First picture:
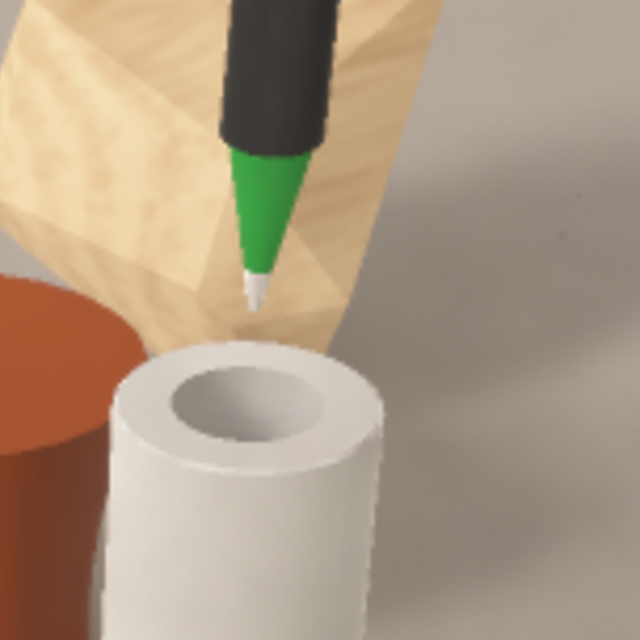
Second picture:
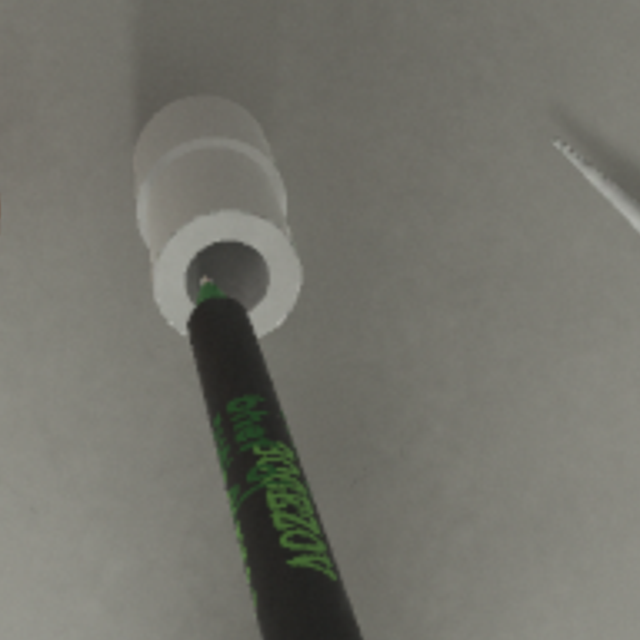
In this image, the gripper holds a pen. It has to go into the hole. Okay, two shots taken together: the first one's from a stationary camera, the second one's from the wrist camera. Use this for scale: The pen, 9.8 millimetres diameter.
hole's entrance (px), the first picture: (247, 403)
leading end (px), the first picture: (254, 309)
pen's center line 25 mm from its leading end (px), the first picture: (278, 72)
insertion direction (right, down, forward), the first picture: [0.05, 0.81, 0.58]
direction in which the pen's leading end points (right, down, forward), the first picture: [0.03, 0.79, 0.62]
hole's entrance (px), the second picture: (227, 280)
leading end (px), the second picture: (205, 279)
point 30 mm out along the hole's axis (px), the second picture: (243, 353)
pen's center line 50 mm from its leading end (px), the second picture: (246, 419)
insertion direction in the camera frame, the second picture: [0.03, -0.45, 0.89]
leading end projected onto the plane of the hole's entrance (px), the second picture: (202, 263)
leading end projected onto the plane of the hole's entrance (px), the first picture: (249, 376)
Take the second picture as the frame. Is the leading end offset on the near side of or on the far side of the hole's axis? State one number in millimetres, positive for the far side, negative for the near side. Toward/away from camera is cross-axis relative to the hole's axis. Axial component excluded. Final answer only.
-4.0
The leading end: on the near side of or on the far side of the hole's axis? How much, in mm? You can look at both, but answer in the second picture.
near side, 4.0 mm
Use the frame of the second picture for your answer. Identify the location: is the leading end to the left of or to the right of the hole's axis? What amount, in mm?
left, 3.6 mm
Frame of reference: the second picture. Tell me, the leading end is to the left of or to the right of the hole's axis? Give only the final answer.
left
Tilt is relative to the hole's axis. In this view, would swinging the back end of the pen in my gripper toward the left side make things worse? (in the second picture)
No
